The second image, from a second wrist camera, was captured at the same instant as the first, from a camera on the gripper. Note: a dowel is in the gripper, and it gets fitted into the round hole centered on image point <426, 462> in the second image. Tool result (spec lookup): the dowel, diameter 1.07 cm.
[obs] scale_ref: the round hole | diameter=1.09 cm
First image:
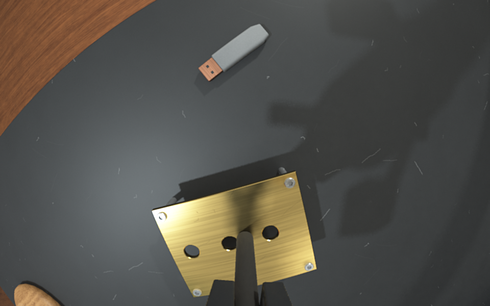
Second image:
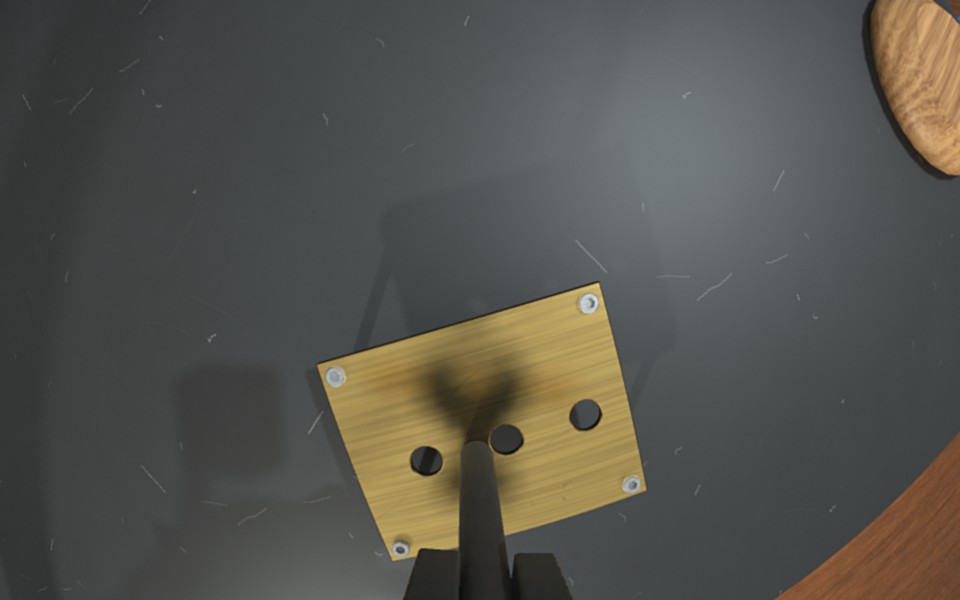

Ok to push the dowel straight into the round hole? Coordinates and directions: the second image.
Not yet. Tilt the dowel's rear end 2° towards the camera, pivoting on its tip. Move the dowel 16 mm left and 4 mm away from the camera. Then slide it straight in.

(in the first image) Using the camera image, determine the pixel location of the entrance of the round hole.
[270, 233]

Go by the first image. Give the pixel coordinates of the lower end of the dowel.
[244, 238]

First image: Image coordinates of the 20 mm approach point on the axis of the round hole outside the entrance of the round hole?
[274, 249]

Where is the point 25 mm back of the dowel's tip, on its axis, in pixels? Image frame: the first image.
[245, 259]

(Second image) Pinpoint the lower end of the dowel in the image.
[476, 455]

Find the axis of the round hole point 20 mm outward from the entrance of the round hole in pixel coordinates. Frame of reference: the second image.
[421, 488]

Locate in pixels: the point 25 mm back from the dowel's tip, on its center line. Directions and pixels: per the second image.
[478, 492]

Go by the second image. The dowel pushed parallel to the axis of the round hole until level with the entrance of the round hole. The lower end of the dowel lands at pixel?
[476, 454]

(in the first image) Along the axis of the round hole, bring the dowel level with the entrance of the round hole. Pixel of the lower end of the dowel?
[244, 237]
